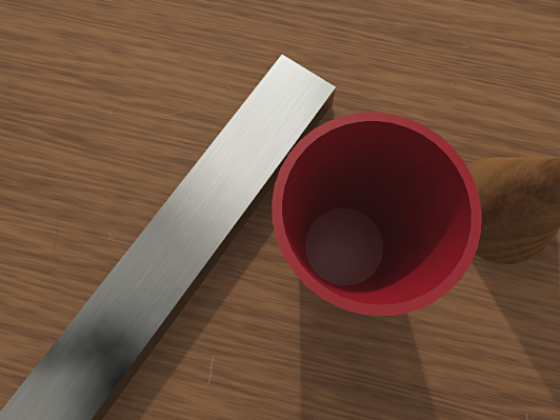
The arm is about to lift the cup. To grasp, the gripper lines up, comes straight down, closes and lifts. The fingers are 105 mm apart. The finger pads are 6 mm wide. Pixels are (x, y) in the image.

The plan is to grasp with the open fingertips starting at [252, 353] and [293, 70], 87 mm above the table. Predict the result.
A finger catches its edge, and pushes it aside.
